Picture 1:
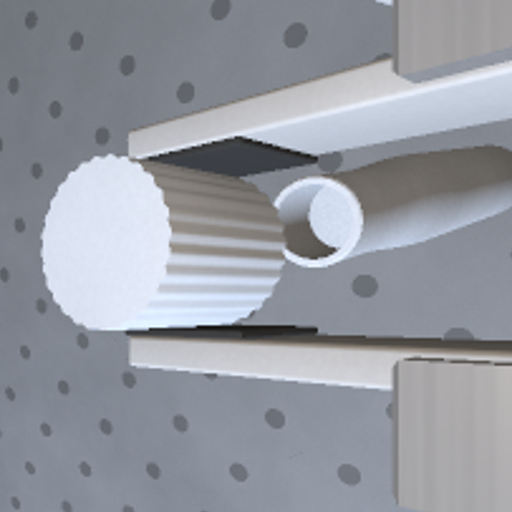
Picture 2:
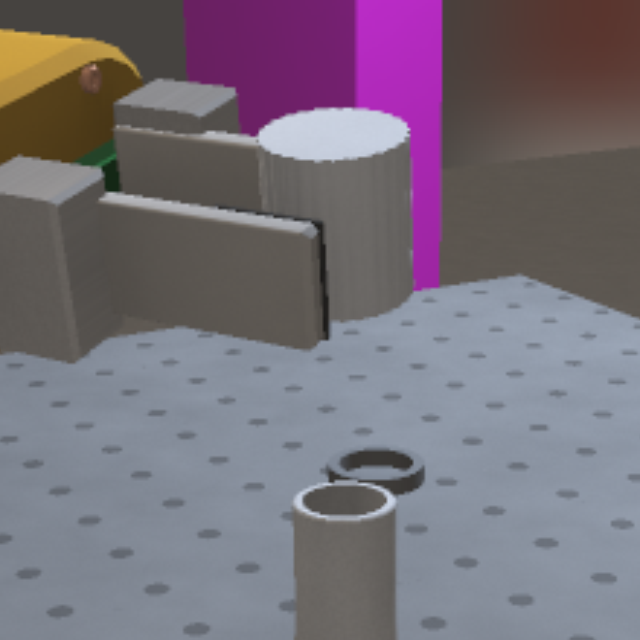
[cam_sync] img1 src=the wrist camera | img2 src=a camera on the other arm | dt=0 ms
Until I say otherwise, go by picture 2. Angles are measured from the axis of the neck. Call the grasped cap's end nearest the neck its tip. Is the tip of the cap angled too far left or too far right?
Too far right
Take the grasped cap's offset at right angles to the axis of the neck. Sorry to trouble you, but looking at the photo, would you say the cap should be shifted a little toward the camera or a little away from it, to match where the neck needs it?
toward
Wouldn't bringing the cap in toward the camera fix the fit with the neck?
Yes
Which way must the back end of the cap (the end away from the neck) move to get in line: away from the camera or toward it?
Away from the camera
